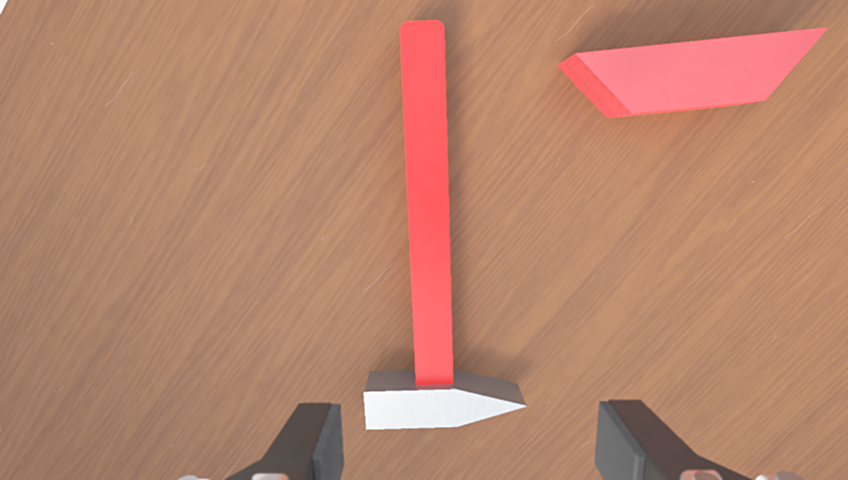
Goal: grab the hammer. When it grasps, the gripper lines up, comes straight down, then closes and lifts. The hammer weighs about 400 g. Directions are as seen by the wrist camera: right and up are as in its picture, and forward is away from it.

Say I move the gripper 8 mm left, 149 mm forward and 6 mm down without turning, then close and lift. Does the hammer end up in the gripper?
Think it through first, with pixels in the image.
Open fingertips: (377, 331) and (483, 330)
Their height above the table: 7 mm
Way in: clear.
The fingers overlap it by 12 mm from their tips.
Width at the pads: 22 mm
Once gripped, the pads press on it head-on.
Weight: about 400 g
Center of mass: (429, 376), 28 mm horizontally from the middle of where it's gripped
The pads can hold that.
Answer: Yes.

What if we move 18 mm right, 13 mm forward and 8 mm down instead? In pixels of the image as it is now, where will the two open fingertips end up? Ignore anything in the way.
(412, 441) and (638, 439)

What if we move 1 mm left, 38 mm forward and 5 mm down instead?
(360, 398) and (547, 396)
